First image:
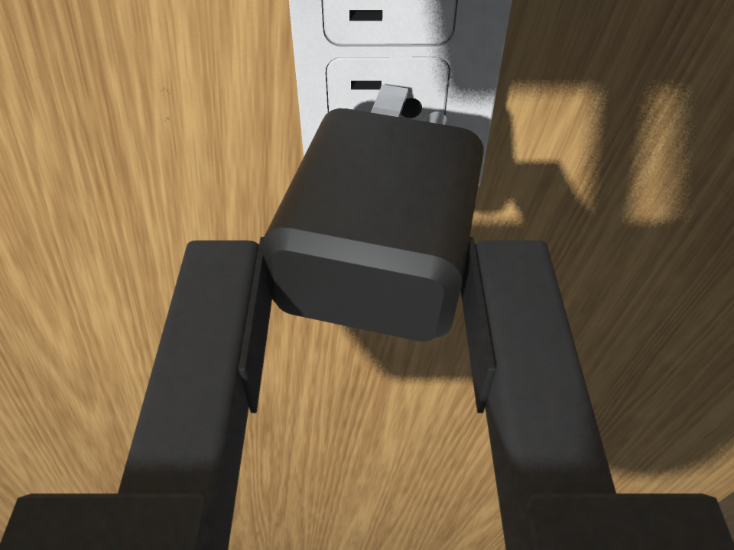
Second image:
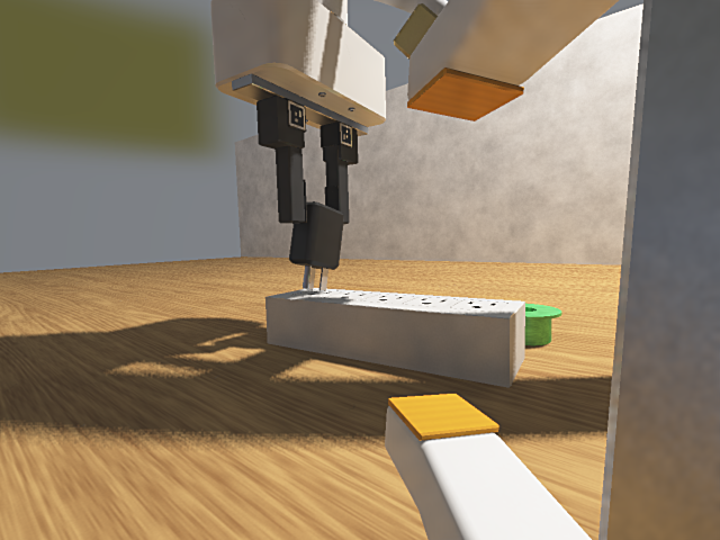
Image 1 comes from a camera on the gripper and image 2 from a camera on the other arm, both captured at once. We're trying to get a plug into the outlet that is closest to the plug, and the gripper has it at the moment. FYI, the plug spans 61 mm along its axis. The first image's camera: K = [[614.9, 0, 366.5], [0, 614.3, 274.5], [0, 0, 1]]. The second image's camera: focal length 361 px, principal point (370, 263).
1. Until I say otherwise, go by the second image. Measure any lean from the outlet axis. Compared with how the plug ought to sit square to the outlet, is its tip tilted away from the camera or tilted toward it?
Toward it
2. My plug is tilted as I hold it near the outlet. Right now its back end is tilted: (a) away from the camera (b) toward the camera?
a
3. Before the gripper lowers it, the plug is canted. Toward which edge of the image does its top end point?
Right
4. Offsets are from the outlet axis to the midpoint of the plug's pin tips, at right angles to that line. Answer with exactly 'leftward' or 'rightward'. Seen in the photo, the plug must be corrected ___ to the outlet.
rightward
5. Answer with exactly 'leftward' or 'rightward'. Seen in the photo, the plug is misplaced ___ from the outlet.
leftward
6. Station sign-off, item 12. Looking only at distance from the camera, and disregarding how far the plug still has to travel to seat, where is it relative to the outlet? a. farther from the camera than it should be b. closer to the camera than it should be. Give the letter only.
b
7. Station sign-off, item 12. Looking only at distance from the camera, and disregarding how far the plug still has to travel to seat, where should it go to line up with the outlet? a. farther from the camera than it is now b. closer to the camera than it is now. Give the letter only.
a
